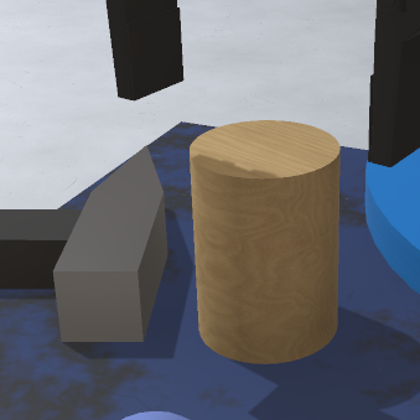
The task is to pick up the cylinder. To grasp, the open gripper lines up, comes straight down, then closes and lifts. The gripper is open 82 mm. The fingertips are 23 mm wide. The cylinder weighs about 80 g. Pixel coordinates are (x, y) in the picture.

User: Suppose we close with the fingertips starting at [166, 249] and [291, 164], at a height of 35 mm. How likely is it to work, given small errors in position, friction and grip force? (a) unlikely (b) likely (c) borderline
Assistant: a
